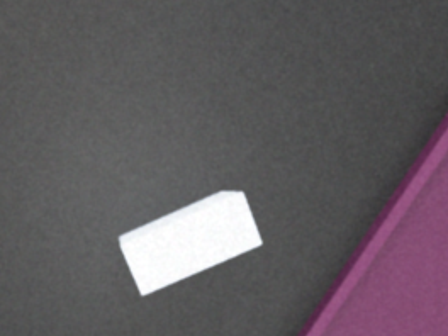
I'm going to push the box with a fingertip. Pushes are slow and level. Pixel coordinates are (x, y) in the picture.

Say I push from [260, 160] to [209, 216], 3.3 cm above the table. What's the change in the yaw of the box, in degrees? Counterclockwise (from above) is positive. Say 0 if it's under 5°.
0
